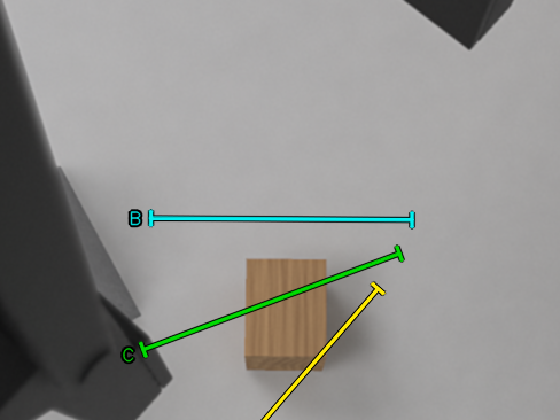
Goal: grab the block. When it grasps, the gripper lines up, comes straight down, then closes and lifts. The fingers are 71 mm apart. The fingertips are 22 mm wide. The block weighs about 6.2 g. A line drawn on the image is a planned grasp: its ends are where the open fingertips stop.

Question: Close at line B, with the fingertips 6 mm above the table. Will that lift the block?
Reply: No.
